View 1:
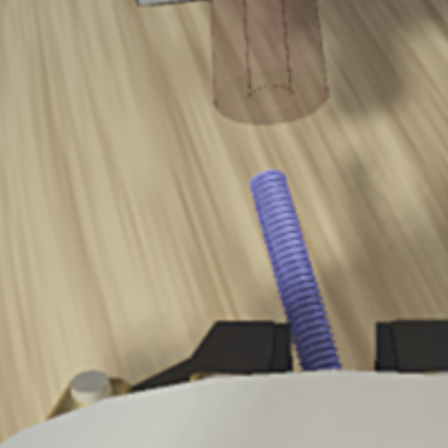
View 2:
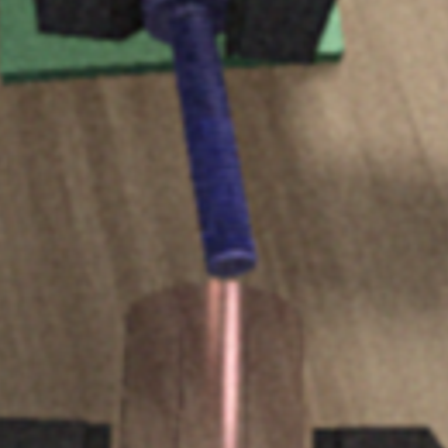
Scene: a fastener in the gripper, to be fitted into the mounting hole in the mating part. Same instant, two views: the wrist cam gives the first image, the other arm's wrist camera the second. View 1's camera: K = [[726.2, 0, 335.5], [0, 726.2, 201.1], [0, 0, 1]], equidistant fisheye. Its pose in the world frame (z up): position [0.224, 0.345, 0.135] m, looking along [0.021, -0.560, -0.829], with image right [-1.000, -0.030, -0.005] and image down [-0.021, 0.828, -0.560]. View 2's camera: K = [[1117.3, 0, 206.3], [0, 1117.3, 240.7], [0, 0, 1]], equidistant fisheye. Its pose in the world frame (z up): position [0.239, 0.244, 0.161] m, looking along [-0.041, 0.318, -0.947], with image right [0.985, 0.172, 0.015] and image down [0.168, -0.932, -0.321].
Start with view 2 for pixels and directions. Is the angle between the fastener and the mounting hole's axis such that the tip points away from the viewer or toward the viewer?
away
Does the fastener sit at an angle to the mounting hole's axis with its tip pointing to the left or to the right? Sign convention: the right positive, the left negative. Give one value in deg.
9
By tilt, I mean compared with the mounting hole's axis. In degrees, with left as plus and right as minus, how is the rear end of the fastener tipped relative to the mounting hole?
+9°
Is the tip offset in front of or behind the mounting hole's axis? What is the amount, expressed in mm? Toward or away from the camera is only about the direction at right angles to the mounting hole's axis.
6.3 mm behind
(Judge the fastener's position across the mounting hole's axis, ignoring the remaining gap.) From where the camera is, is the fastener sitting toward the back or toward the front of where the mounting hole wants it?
back
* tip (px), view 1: (267, 179)
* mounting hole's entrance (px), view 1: (271, 98)
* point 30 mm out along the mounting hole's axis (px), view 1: (289, 291)
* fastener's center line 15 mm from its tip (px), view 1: (291, 266)
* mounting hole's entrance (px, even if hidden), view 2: (214, 325)
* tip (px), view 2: (231, 267)
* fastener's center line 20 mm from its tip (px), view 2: (205, 113)
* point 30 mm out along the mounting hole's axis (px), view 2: (219, 92)
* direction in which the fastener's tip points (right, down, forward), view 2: [0.14, 0.89, -0.43]
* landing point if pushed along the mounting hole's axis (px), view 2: (230, 354)
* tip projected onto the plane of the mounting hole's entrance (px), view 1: (262, 118)
